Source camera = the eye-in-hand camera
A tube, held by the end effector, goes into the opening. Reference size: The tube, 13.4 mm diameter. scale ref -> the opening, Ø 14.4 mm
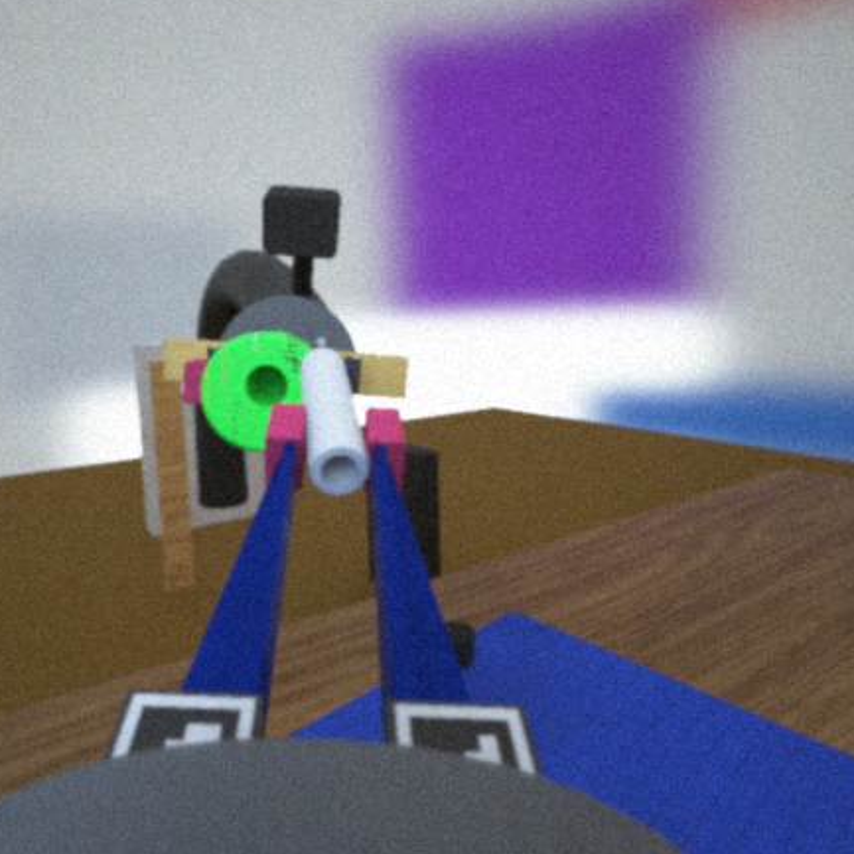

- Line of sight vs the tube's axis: 25°
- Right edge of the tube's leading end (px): (344, 368)
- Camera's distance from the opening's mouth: 19.7 cm

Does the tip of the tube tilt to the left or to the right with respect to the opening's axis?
Left

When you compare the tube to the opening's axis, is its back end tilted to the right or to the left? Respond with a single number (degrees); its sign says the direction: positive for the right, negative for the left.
5
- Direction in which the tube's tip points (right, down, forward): [-0.09, -0.45, 0.89]
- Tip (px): (322, 368)
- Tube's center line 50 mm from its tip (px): (338, 463)
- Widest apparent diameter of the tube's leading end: 44 px
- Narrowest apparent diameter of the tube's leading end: 40 px

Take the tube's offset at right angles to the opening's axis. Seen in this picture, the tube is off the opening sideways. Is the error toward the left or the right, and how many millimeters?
Toward the right, 19 mm

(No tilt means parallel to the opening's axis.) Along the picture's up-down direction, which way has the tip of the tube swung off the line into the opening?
Upward
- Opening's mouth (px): (266, 385)

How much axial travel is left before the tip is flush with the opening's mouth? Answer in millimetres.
Can't tell exactly from nearly end-on: about 6 to 26 mm. A look from the side would help.
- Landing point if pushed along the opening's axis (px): (323, 364)

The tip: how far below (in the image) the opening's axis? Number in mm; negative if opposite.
-7

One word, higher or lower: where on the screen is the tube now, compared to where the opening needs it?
higher
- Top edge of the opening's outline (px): (266, 364)
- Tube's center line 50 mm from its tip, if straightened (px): (318, 385)
